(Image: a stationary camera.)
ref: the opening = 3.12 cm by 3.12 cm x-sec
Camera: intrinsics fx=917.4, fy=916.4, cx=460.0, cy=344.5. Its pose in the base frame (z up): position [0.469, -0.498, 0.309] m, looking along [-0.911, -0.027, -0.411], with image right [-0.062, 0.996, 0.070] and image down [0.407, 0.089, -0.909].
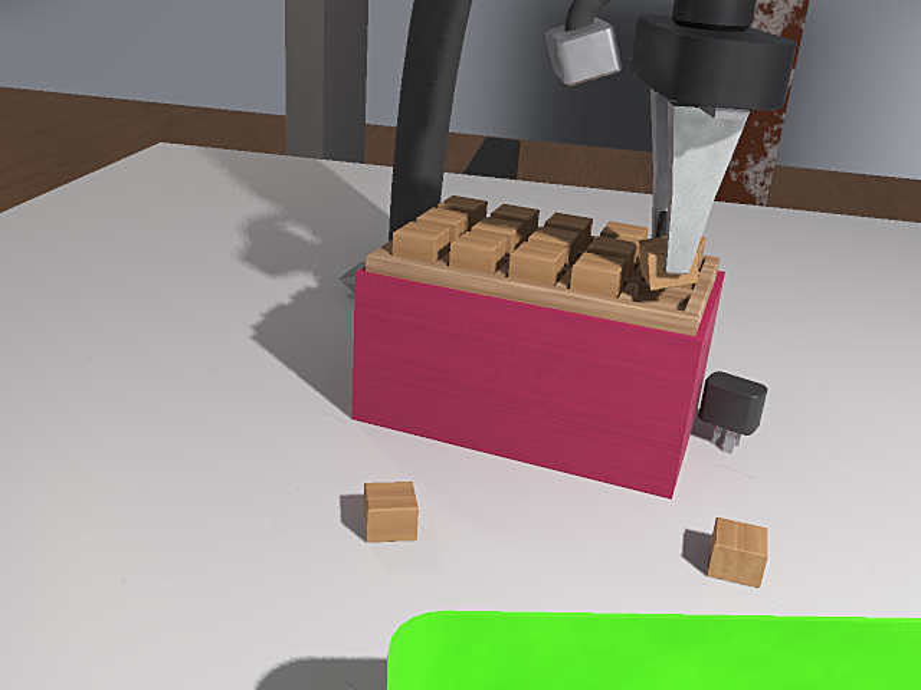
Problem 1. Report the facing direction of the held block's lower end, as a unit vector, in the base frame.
[-0.05, 0.23, -0.97]

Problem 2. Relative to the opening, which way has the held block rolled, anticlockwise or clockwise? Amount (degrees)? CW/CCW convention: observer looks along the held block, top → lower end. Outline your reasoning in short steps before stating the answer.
Across its lower end, its midline runs from (647, 282) to (690, 275)
Matched to the opening, that would run from (647, 278) to (691, 278)
So it's rolled about 21° anticlockwise
=> anticlockwise, 21 degrees

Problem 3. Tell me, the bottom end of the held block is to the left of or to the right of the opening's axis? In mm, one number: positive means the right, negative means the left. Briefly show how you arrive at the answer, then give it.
Lower end at (669, 278), opening at (661, 297)
Gap along the axis ≈ 11.9 mm
Pushed straight in, it lands at (665, 297)
Its miss has a component of 4.7 px to the right
Scale that way ≈ 1.77 px/mm
Offset = 4.7 / 1.77 = 2.7 mm
=> 2.7

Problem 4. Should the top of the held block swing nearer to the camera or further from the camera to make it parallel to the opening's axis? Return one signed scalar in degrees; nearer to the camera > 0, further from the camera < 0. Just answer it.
-5

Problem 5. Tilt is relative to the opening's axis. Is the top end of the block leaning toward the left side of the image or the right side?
Left side

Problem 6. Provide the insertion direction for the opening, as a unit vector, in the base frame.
[0.00, 0.00, -1.00]
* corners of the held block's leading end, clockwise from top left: (642, 273), (685, 267), (696, 283), (651, 290)
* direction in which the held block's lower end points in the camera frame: [0.16, 0.89, 0.44]
